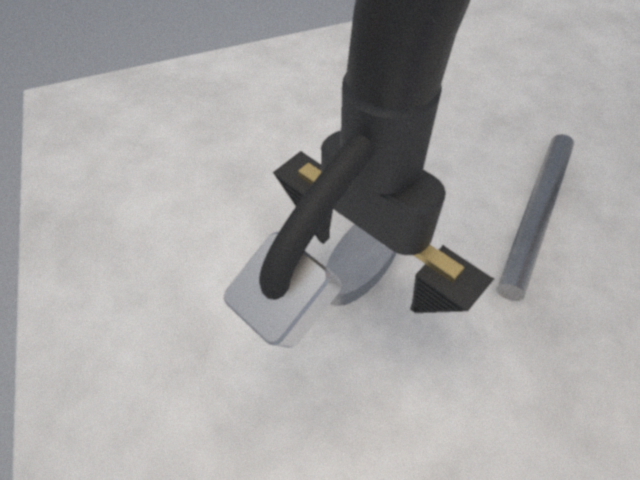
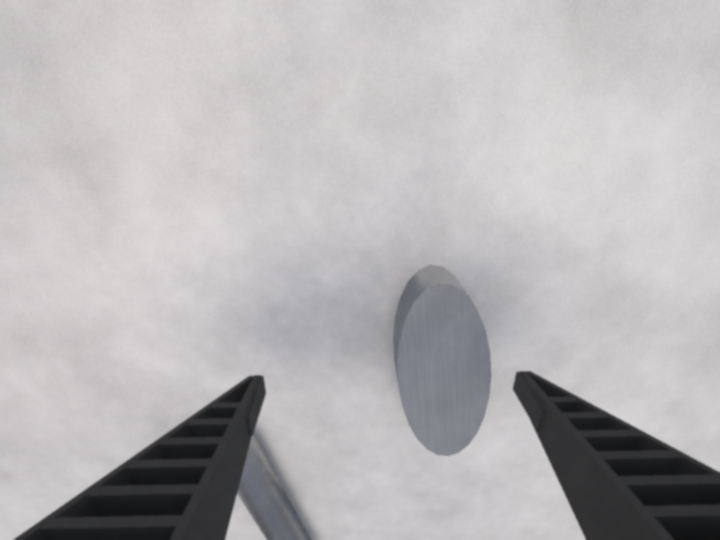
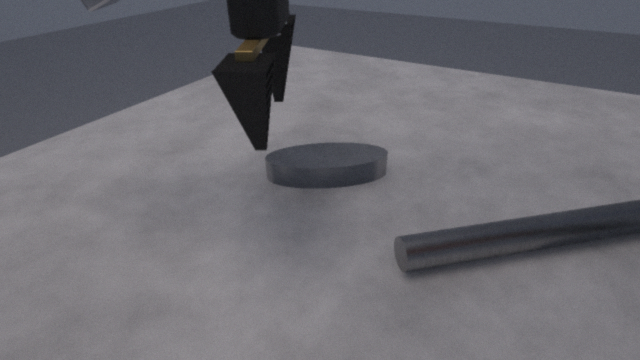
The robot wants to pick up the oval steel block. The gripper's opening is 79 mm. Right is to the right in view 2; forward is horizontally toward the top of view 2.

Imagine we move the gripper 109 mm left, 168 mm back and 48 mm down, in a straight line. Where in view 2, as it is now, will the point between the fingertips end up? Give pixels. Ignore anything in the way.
(202, 536)

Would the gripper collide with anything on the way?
Yes

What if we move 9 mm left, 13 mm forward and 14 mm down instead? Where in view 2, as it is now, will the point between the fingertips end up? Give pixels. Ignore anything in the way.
(361, 324)

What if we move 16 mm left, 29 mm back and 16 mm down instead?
(343, 412)

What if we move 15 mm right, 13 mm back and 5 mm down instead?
(429, 400)

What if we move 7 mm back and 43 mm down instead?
(380, 324)
